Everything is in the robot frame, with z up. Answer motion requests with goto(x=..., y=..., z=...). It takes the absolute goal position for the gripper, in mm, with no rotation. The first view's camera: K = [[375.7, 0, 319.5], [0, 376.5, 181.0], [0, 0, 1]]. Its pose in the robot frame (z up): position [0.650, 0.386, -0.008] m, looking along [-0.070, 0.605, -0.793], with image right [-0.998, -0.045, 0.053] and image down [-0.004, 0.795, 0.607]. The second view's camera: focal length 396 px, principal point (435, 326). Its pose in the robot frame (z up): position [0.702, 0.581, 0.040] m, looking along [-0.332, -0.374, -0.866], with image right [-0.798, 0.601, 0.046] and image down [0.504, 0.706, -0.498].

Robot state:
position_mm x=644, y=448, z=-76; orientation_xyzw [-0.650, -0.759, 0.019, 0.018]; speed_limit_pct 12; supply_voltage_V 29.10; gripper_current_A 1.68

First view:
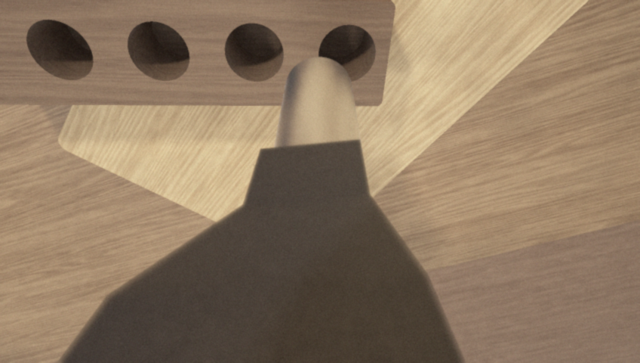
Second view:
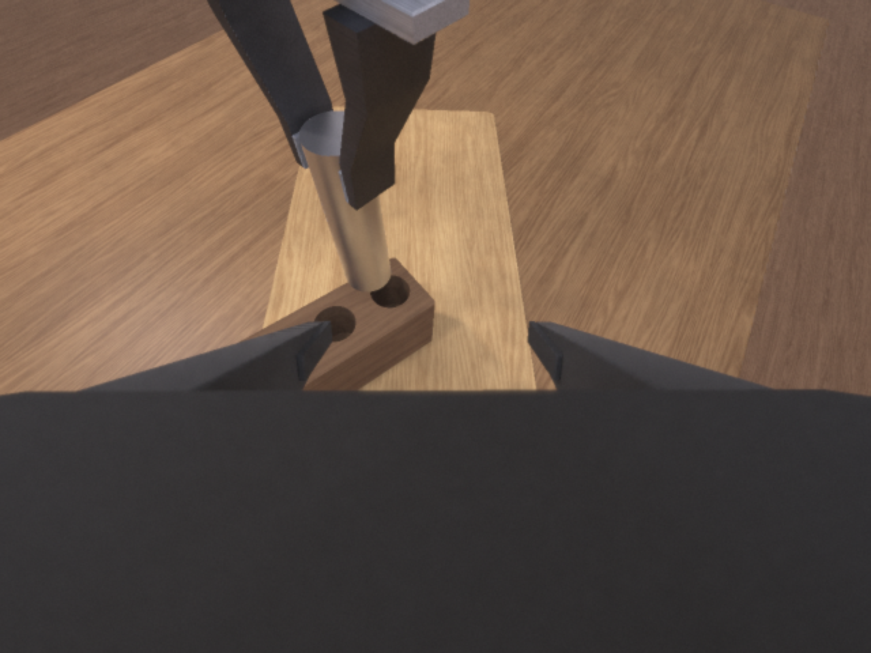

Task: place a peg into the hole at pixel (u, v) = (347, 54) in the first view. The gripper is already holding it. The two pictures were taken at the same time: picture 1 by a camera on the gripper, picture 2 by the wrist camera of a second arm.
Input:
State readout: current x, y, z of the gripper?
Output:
x=644, y=448, z=-76

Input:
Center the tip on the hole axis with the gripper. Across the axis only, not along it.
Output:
goto(x=629, y=445, z=-76)

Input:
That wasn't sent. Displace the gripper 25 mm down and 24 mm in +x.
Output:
goto(x=668, y=448, z=-101)
